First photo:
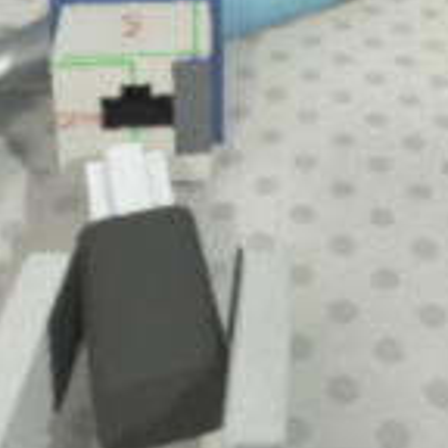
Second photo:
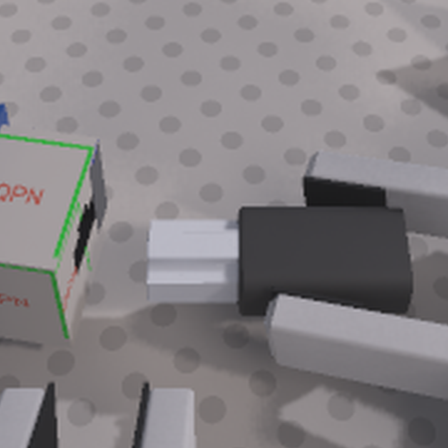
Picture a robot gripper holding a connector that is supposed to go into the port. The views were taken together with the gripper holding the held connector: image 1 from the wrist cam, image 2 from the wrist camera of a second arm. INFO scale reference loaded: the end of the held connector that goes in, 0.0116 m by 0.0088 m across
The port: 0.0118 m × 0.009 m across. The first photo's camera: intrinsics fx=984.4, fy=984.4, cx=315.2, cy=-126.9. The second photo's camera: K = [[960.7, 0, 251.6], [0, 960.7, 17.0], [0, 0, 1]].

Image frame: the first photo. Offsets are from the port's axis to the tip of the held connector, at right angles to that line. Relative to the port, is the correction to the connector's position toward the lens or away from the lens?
Toward the lens
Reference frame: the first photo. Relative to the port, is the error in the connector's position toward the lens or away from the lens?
Away from the lens
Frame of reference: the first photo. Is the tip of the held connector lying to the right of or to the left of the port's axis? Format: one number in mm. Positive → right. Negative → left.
-1.0
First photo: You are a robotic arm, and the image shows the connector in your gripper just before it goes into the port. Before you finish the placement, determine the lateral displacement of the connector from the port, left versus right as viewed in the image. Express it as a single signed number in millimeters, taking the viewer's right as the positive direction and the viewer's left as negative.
-1.0 mm
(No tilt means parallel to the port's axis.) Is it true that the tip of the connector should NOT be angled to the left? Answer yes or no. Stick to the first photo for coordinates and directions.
yes
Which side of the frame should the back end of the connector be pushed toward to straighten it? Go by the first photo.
Left
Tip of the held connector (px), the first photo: (125, 172)
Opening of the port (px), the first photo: (137, 112)
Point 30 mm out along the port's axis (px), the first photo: (126, 247)
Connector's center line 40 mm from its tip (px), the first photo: (163, 390)
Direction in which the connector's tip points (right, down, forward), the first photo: [-0.28, -0.38, 0.88]
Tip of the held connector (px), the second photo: (148, 261)
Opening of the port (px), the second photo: (85, 234)
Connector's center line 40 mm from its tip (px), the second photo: (386, 259)
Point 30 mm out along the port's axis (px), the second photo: (263, 260)
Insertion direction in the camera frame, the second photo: [-0.99, -0.12, 0.08]
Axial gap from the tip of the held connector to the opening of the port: 11.0 mm
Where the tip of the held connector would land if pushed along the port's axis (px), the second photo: (84, 251)
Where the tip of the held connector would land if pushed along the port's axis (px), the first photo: (129, 128)
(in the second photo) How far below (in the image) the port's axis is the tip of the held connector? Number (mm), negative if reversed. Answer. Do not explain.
2.8
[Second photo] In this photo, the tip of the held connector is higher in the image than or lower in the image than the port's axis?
Lower
